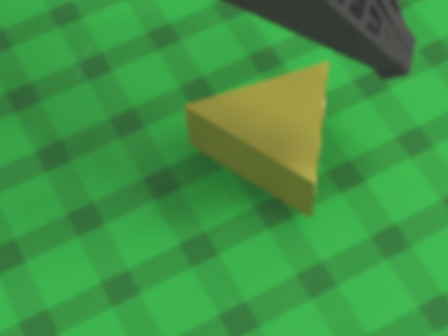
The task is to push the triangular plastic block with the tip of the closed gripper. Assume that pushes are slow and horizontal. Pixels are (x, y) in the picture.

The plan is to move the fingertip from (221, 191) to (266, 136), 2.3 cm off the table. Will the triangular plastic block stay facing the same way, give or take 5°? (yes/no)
yes
